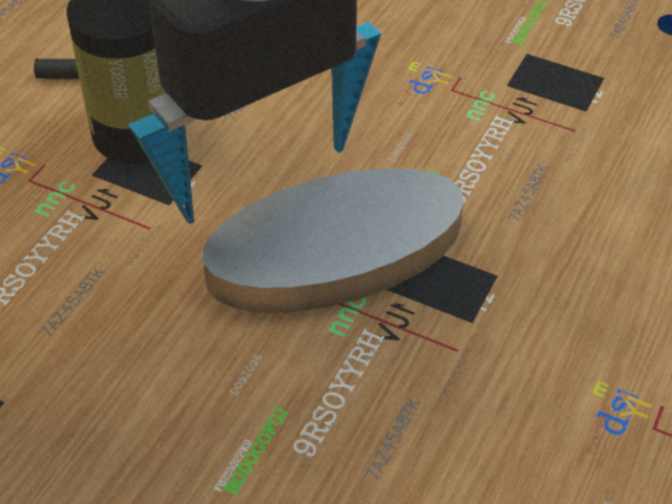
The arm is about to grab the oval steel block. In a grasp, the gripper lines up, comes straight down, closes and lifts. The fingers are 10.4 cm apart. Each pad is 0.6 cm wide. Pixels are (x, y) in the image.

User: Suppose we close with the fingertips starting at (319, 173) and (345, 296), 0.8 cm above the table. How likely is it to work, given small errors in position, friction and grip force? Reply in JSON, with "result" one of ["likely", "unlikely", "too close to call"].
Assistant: {"result": "too close to call"}
